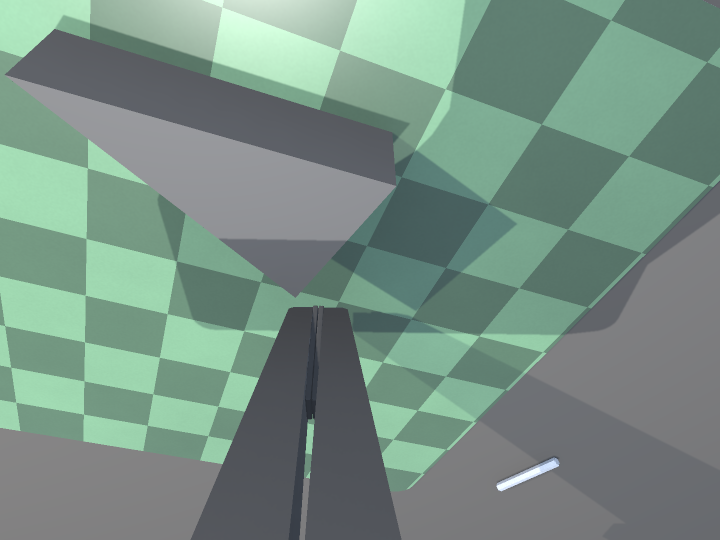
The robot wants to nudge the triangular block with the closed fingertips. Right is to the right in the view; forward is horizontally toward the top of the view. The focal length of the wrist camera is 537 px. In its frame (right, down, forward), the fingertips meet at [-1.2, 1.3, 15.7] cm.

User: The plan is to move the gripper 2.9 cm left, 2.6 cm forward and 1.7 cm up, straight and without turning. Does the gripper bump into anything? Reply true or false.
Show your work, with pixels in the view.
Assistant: Path of the gripper's tip: [319, 316] to [186, 296]
Height above the table: 1.1 cm to 2.8 cm
Nothing is in the way.
Answer: false

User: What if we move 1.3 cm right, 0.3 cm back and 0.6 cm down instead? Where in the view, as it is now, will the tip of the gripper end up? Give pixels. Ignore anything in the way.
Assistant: [364, 308]

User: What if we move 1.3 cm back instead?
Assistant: [321, 343]
